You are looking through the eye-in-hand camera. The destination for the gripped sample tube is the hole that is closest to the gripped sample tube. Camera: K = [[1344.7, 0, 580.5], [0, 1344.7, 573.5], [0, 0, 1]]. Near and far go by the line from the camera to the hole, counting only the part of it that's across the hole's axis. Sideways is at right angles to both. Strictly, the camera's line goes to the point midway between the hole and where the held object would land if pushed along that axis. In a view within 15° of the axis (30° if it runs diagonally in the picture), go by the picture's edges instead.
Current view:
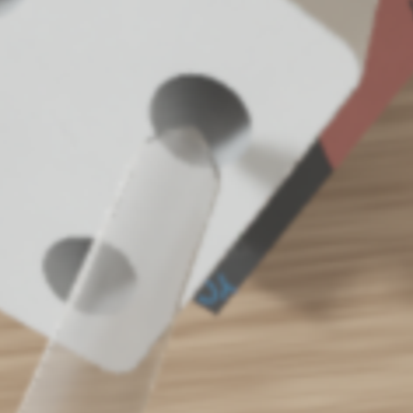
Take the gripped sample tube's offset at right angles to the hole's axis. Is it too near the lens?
No
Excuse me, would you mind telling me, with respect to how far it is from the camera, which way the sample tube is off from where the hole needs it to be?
Too far from the camera
